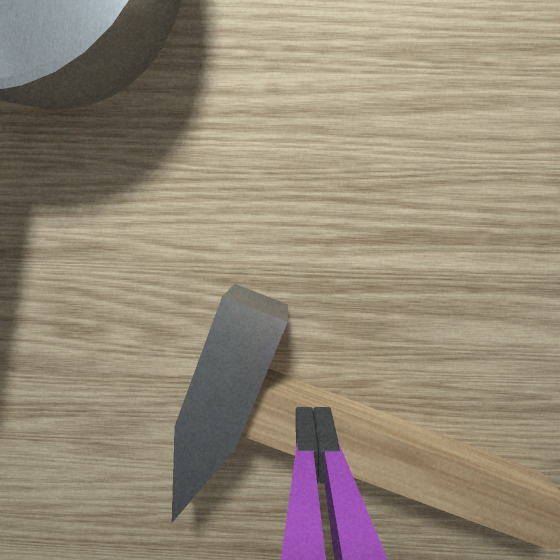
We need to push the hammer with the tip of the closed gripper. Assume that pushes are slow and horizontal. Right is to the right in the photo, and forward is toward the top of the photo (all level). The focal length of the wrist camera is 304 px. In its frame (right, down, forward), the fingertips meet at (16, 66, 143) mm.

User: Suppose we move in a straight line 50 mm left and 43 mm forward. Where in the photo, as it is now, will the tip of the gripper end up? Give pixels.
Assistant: (203, 332)

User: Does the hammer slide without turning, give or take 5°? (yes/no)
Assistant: no

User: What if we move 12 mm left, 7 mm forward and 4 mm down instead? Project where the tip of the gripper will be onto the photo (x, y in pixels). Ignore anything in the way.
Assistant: (287, 401)

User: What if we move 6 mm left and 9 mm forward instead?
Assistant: (299, 401)

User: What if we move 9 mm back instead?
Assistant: (312, 437)

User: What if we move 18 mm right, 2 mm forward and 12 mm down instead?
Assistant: (346, 402)

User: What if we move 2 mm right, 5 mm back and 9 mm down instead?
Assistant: (315, 418)

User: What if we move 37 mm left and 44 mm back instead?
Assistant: (236, 498)
